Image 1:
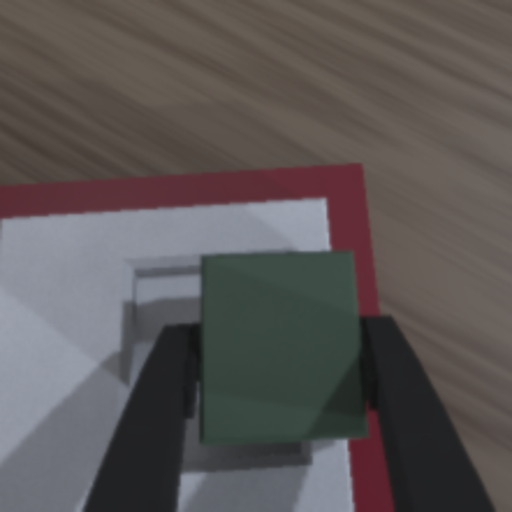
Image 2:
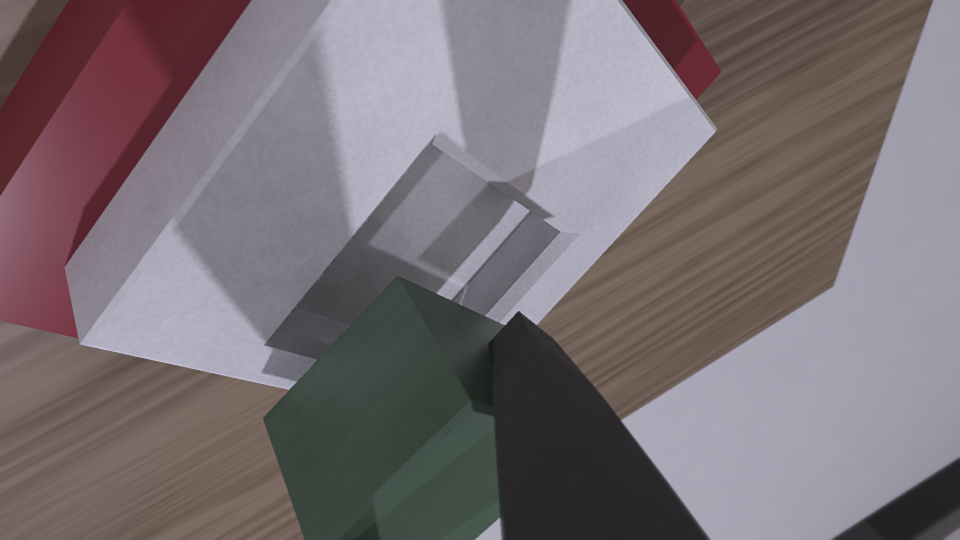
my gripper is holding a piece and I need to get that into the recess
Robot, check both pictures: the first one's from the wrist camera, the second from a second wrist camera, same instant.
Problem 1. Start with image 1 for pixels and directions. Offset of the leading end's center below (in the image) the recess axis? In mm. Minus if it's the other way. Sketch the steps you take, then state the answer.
Leading end at (275, 353), recess at (212, 355)
Gap along the axis ≈ 5.7 mm
Pushed straight in, it lands at (275, 355)
Its miss has a component of 0.0 px toward the top of the picture
Scale that way ≈ 5.44 px/mm
Offset = 0.0 / 5.44 = 0.0 mm
Answer: 0.0
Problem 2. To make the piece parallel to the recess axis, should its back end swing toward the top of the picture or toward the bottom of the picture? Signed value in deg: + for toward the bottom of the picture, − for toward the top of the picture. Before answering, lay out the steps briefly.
Leading end at (275, 353)
20 mm back along its center line: (279, 343)
If it were straight, that would be at (274, 343)
The difference has a component of 0.5 px toward the top of the picture
At about 6.07 px/mm, that's 0.5 / 6.07 = 0.1 mm
Its back end leans asin(0.1 / 20) = 0° that way
Answer: 0
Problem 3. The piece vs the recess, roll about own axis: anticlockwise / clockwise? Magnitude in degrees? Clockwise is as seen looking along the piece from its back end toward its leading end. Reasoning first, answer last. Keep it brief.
Across its leading end, its midline runs from (206, 355) to (343, 350)
Matched to the recess, that would run from (206, 357) to (343, 348)
So it's rolled about 1° clockwise
Answer: Clockwise, 1 degree
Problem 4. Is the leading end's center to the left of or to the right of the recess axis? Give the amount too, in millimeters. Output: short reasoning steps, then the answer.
Leading end at (275, 353), recess at (212, 355)
Gap along the axis ≈ 5.7 mm
Pushed straight in, it lands at (275, 355)
Its miss has a component of 63.1 px to the right
Scale that way ≈ 4.61 px/mm
Offset = 63.1 / 4.61 = 13.7 mm
Answer: Right, 13.7 mm
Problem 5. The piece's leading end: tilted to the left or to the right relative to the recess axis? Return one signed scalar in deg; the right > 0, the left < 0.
-3
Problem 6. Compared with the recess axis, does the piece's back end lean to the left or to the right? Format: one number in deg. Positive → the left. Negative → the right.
-3
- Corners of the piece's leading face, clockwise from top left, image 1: (206, 278), (337, 274), (349, 434), (206, 440)
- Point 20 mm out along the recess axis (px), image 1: (205, 346)
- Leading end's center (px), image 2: (396, 367)
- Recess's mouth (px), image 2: (436, 284)
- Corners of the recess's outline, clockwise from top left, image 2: (436, 150), (567, 238), (436, 382), (282, 338)
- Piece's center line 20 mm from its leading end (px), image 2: (449, 469)
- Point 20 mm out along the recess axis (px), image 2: (499, 370)
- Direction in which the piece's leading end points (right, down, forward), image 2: [-0.45, -0.65, 0.61]
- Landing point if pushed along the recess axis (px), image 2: (381, 343)
